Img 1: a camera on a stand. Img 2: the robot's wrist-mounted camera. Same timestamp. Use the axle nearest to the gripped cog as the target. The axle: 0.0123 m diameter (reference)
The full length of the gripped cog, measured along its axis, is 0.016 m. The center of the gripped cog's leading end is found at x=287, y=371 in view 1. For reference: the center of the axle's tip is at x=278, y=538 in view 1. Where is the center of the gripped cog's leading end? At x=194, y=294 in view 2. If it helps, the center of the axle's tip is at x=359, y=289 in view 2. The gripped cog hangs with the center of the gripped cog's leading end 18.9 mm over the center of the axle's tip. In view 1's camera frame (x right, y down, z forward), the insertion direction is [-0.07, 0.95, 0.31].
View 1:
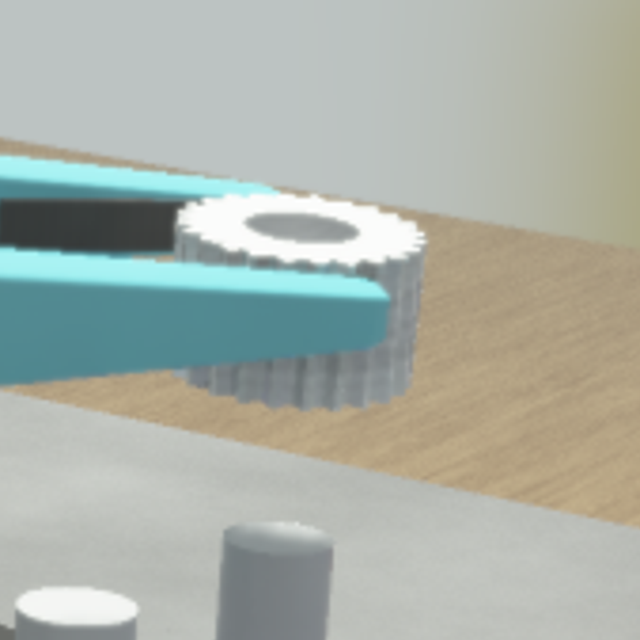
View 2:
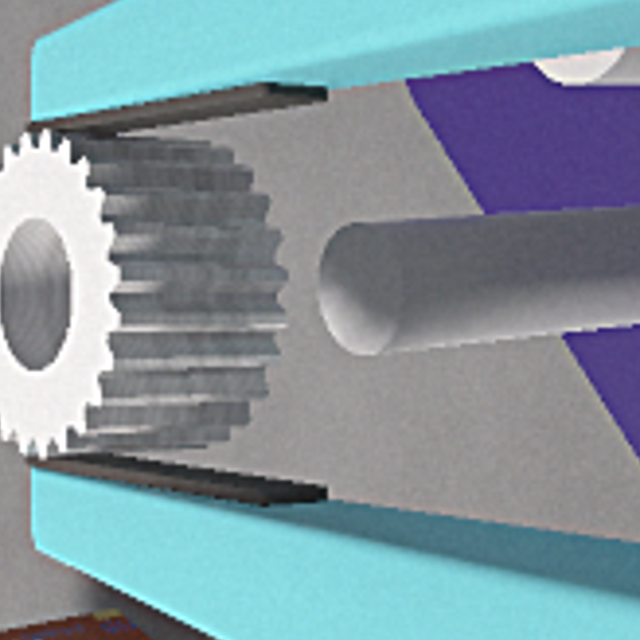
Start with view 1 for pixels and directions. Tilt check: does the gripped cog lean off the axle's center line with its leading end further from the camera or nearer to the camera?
Further
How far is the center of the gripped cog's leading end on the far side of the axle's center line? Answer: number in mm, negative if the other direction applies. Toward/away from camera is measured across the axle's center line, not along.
-1.0
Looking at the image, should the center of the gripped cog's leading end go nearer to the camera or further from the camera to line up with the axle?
Further
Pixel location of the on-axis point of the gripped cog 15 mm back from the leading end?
x=301, y=235
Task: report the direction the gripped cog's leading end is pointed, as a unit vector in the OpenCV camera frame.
[-0.08, 0.92, 0.37]
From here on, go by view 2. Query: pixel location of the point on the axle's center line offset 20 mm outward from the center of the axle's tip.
x=180, y=304
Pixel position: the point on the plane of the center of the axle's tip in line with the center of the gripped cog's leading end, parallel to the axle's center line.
x=363, y=279
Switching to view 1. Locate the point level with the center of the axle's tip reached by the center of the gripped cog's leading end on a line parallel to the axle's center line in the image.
x=274, y=540
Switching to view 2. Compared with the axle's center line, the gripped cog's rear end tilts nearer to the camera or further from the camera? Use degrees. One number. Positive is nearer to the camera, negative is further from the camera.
0
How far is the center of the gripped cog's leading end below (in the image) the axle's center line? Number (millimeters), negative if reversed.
-0.8
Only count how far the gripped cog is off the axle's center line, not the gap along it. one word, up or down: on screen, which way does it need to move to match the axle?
down
